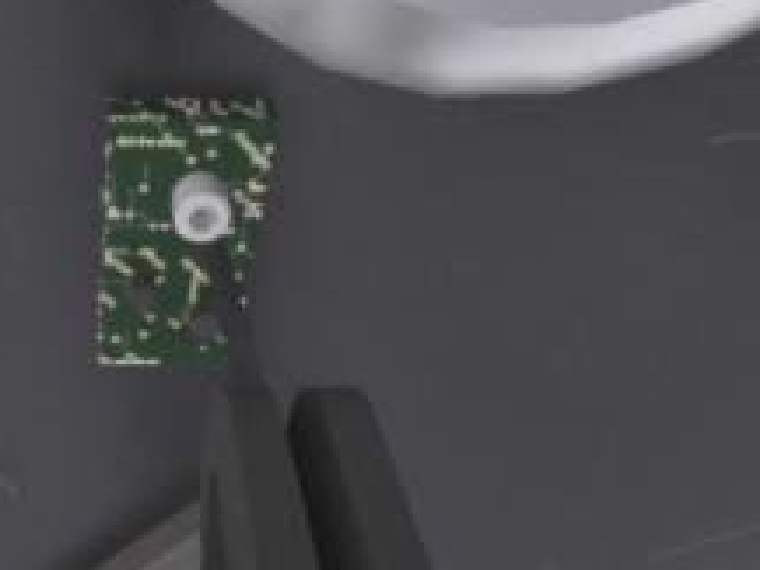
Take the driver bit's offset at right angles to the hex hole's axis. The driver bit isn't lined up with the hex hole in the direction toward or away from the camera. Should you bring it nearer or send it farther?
Farther
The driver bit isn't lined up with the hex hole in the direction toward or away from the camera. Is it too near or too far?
Too near
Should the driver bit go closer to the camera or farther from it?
Farther
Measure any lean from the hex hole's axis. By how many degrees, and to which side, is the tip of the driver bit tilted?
2.1° to the left
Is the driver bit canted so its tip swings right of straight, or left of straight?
Left
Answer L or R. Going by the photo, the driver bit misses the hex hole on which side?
R
